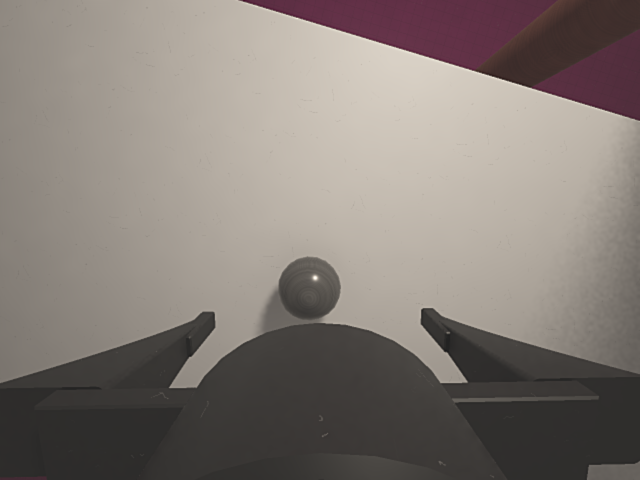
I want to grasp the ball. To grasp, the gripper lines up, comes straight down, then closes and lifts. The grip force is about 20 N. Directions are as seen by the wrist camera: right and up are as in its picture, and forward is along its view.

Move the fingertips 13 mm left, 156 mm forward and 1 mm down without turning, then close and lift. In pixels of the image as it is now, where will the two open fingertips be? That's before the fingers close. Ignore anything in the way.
(260, 276) and (352, 275)

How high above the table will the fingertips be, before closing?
19 mm

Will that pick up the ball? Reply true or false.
true
